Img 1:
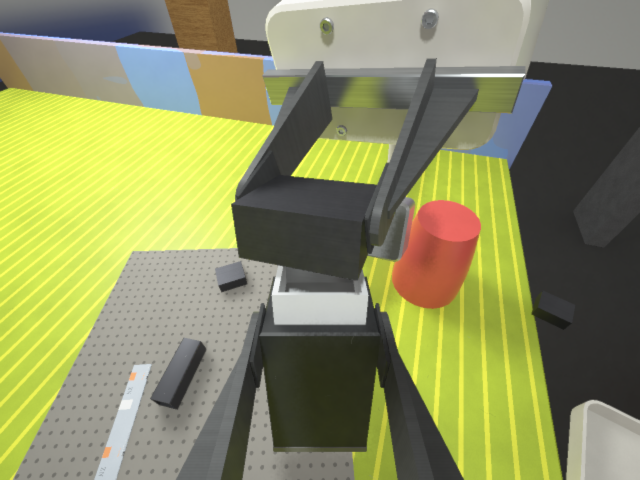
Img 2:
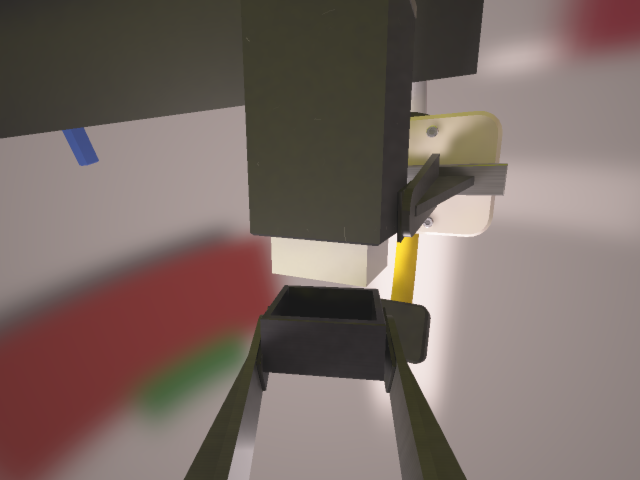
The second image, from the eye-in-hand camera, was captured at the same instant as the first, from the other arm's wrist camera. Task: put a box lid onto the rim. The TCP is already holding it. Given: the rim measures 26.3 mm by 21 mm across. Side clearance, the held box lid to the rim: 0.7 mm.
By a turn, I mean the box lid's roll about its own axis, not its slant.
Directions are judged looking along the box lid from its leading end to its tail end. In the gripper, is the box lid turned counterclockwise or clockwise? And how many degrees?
6° clockwise
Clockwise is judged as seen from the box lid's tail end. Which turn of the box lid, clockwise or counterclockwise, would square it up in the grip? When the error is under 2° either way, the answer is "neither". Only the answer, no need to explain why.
clockwise
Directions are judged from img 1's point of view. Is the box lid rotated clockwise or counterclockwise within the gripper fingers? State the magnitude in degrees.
6° counterclockwise
